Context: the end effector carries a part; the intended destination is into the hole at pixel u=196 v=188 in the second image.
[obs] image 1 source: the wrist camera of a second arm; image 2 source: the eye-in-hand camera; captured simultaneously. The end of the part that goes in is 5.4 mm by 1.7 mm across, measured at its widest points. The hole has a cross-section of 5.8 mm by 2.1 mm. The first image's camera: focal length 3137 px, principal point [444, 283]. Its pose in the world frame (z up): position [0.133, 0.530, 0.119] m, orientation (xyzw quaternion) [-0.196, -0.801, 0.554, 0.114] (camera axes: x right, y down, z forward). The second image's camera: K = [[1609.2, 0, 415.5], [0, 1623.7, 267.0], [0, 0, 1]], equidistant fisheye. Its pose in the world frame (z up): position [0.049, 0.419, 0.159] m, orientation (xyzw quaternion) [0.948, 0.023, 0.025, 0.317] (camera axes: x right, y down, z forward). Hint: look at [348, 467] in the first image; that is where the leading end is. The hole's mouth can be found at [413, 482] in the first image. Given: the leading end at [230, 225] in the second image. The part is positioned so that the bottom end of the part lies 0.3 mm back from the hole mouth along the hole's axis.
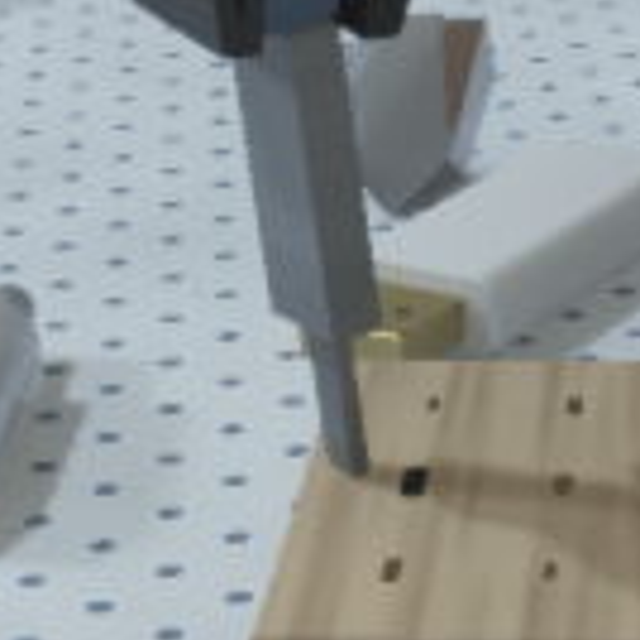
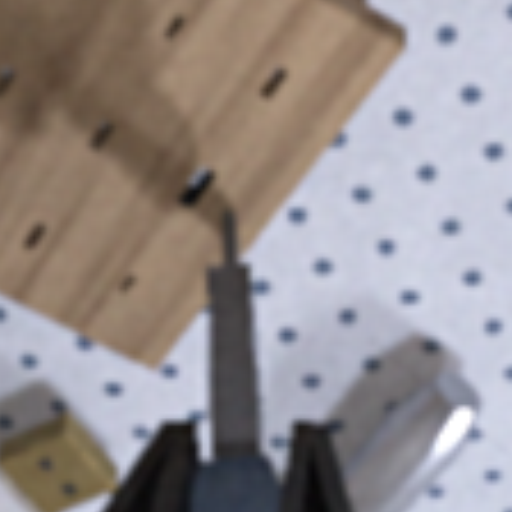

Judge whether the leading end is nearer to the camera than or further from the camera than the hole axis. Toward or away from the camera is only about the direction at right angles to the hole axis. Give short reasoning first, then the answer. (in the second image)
The second image: leading end at [230, 225], hole at [196, 188]
The first image: leading end at [348, 467], hole at [413, 482]
Let g be the gap along the axis, d the offset away from the second image's camera, and s the offset to the right in the second image
s ≈ 4.1 mm
In the second image it looks 3.6 mm out along the axis: 0.57 g + 0.82 d - 0.02 s = 3.6
In the first image it looks 1.4 mm out along the axis: 0.91 g + 0.4 d - 0.13 s = 1.4
Solving: g = 0.2 mm, d = 4.3 mm
Answer: further
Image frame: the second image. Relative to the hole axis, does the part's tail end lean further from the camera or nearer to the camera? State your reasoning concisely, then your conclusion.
Leading end at [230, 225]
30 mm back along its center line: [236, 420]
If it were straight, that would be at [212, 408]
The difference has a component of 10.3 px further from the camera
At about 7.69 px/mm, that's 10.3 / 7.69 = 1.3 mm
Its tail end leans asin(1.3 / 30) = 2° that way, so its leading end points nearer to the camera
Answer: further
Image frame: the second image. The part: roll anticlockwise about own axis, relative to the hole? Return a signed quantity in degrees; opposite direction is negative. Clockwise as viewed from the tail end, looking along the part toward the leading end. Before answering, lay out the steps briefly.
Across its leading end, its midline runs from [223, 226] to [236, 225]
Matched to the hole, that would run from [224, 222] to [235, 228]
So it's rolled about 36° anticlockwise
Answer: 36
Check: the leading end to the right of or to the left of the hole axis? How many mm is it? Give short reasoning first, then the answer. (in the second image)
Leading end at [230, 225], hole at [196, 188]
Gap along the axis ≈ 0.3 mm
Pushed straight in, it lands at [230, 223]
Its miss has a component of 37.5 px to the right
Scale that way ≈ 9.03 px/mm
Offset = 37.5 / 9.03 = 4.2 mm
Answer: right, 4.2 mm
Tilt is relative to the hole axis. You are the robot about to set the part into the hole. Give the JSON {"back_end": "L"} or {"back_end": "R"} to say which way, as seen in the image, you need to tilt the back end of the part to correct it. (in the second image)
{"back_end": "L"}
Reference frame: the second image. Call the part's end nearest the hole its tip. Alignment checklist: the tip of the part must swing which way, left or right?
right
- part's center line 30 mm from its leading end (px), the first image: [296, 117]
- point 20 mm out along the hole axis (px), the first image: [404, 249]
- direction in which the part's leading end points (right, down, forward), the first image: [0.13, 0.93, 0.34]
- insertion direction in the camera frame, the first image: [0.03, 0.93, 0.36]
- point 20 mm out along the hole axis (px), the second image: [181, 302]
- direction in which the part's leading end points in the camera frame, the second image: [-0.11, -0.64, 0.76]
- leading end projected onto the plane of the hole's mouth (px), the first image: [348, 471]
